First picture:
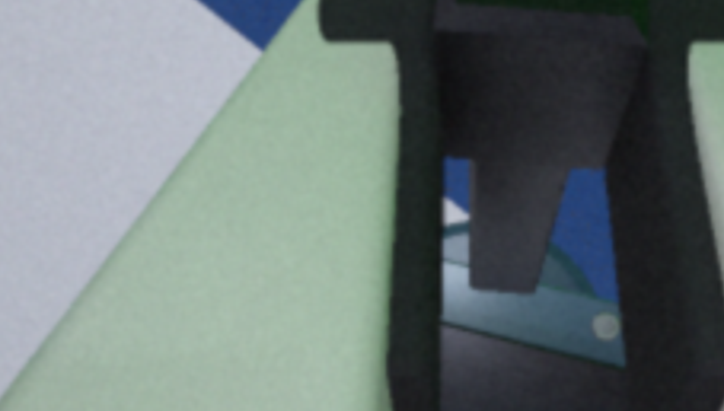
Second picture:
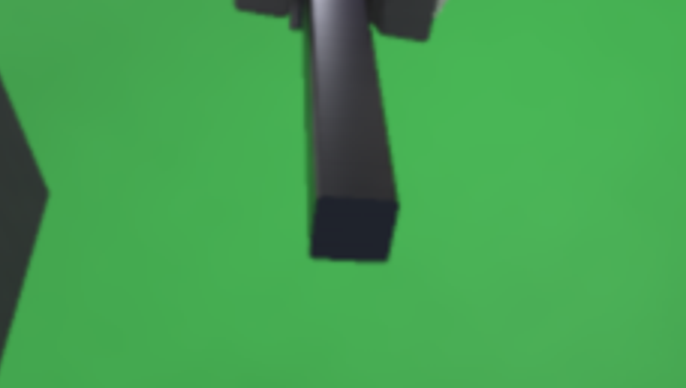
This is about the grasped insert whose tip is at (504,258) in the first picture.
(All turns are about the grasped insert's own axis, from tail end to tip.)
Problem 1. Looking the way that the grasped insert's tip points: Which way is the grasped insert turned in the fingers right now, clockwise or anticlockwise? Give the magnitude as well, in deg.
Clockwise, 5°

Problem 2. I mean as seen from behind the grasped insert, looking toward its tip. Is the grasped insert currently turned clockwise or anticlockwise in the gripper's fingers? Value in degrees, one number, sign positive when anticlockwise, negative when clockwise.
-5

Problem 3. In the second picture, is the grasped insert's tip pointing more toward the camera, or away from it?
Toward
